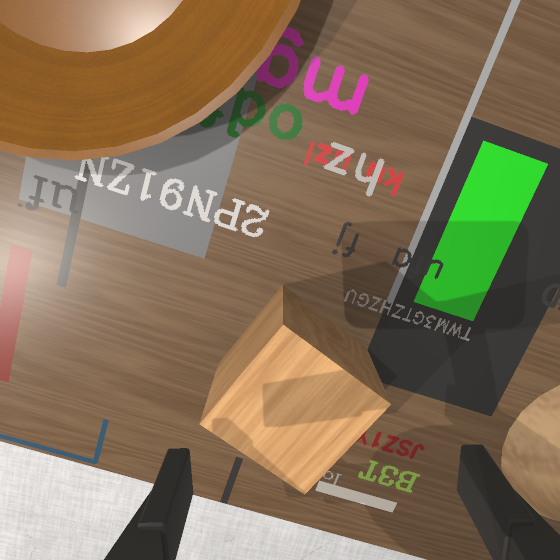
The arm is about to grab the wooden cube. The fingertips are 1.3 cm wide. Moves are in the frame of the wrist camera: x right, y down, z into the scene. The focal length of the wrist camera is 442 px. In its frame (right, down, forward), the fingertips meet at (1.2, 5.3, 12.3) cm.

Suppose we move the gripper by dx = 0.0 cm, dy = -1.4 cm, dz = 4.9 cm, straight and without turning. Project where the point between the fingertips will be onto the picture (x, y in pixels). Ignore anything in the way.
(312, 380)

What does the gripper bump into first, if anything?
The wooden cube

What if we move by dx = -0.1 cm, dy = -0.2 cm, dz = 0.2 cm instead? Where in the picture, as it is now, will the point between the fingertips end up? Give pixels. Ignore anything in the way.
(319, 458)

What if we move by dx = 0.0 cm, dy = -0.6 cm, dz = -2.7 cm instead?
(337, 495)

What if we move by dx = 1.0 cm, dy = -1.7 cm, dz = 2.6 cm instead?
(346, 387)
